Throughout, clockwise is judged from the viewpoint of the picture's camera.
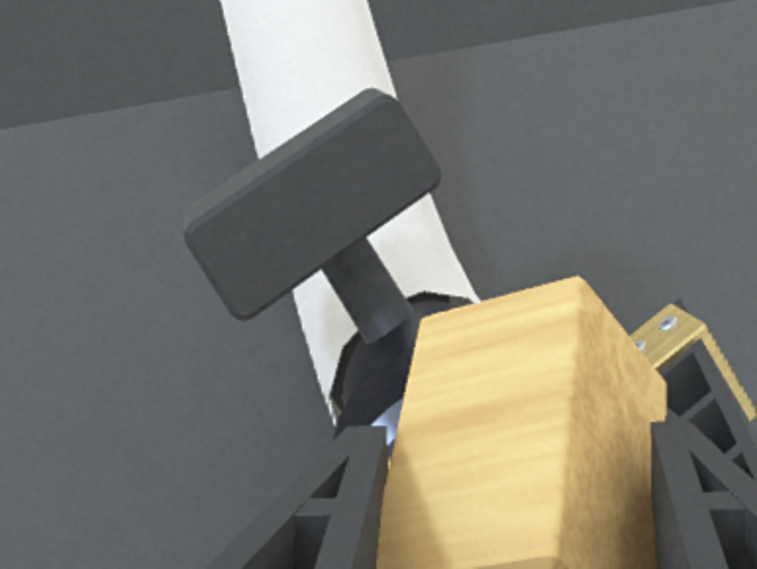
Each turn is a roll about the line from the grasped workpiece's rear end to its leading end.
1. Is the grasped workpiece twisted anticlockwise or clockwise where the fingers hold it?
anticlockwise
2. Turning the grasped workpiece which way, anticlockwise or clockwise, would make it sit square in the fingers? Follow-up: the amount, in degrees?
clockwise, 29.8°
